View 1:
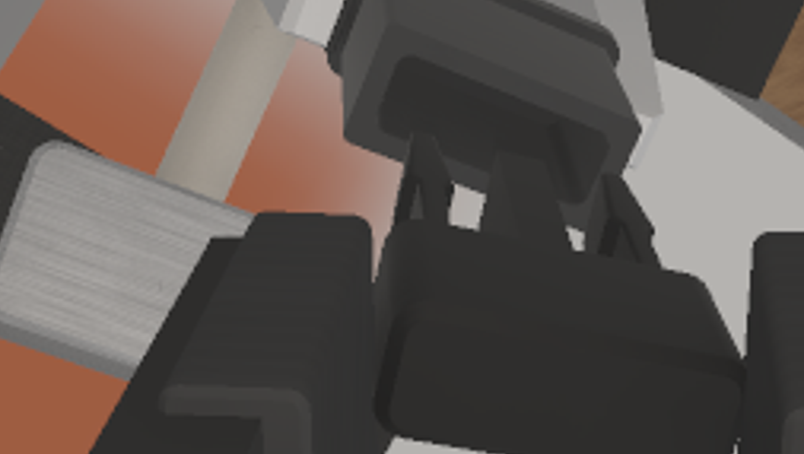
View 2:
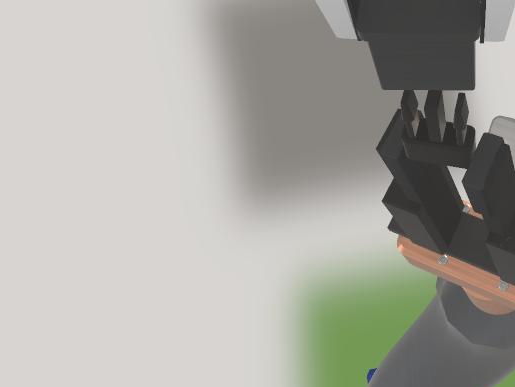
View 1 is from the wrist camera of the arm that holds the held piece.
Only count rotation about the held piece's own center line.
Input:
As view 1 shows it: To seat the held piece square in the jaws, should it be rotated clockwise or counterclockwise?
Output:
Counterclockwise
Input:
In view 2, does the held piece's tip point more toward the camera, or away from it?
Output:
Toward
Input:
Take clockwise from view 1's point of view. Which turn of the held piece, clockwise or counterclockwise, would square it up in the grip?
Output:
Counterclockwise
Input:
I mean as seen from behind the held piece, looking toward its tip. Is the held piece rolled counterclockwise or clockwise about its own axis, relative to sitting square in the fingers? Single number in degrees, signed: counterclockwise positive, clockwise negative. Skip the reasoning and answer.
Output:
-13
